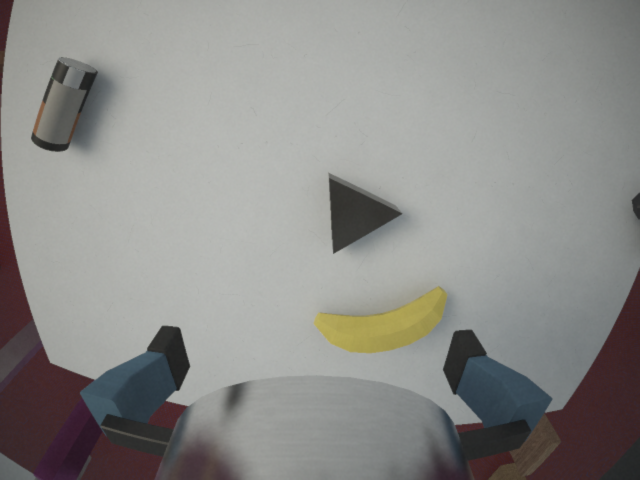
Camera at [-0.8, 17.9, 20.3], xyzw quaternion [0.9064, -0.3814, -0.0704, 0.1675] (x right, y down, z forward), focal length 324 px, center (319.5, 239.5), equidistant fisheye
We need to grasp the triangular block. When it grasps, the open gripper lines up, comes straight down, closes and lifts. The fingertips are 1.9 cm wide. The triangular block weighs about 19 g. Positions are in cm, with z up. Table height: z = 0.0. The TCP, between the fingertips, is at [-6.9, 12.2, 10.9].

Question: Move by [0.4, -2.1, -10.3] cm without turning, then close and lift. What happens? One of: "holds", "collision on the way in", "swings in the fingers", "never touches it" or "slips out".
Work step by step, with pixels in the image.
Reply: Open fingertips: [266, 265] and [418, 266]
Their height above the table: 0.6 cm
Way in: clear.
Between the pads: nothing. They close 0.5 cm to the side of it.
Answer: never touches it

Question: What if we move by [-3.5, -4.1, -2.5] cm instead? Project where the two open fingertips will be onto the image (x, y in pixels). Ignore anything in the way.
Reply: [231, 393] and [421, 393]
